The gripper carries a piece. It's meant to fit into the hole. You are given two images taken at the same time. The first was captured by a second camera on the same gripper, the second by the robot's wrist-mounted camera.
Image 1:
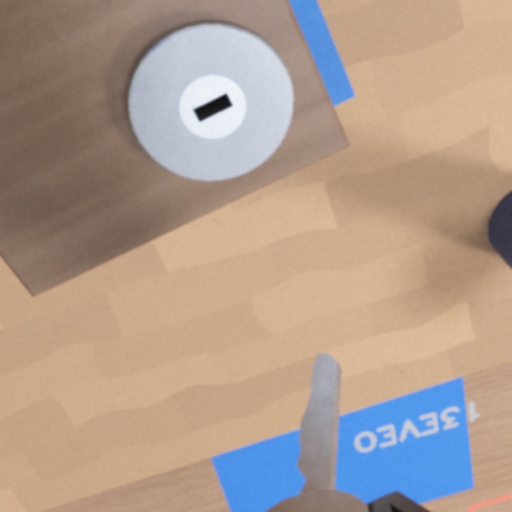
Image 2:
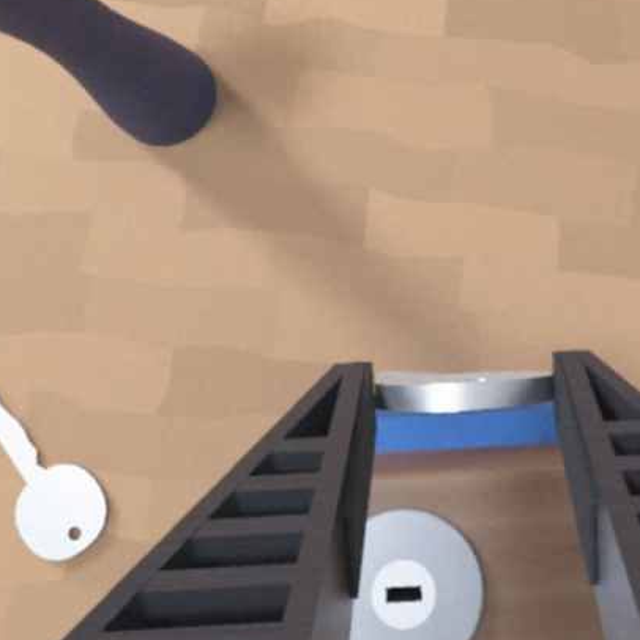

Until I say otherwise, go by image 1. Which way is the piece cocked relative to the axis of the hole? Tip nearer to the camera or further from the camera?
Nearer
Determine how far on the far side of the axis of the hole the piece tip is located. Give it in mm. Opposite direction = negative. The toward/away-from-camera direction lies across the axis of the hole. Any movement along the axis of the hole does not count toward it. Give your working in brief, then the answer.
Image 1: tip at (324, 357), hole at (212, 107)
Image 2: tip at (390, 378), hole at (403, 594)
Let g be the gap along the axis, d the offset away from image 1's camera, and s the offset to the right in image 1
s ≈ 5.2 mm
In image 1 it looks 50.6 mm out along the axis: 0.39 g + 0.92 d - 0.04 s = 50.6
In image 2 it looks -33.2 mm out along the axis: 0.25 g - 0.96 d + 0.11 s = -33.2
Solving: g = 29.3 mm, d = 42.8 mm
Answer: 42.8
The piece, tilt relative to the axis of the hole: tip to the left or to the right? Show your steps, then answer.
Tip at (324, 357)
30 mm back along its center line: (314, 485)
If it were straight, that would be at (363, 469)
The difference has a component of 51.6 px to the left
At about 6.01 px/mm, that's 51.6 / 6.01 = 8.6 mm
Its rear end leans asin(8.6 / 30) = 17° that way, so its tip points to the right
Answer: Right
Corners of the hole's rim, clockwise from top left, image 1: (192, 109), (226, 92), (233, 105), (199, 122)
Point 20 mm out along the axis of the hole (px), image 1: (226, 152)
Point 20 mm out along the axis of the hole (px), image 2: (397, 625)
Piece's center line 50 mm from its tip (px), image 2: (476, 392)
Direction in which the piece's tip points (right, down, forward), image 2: [-0.29, 0.22, 0.93]
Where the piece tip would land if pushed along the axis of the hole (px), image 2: (400, 369)
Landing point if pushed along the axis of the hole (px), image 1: (295, 275)
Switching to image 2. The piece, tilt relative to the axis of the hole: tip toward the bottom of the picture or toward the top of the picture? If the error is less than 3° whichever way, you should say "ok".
ok
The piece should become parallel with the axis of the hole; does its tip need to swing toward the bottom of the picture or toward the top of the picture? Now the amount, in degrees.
Up, 1°
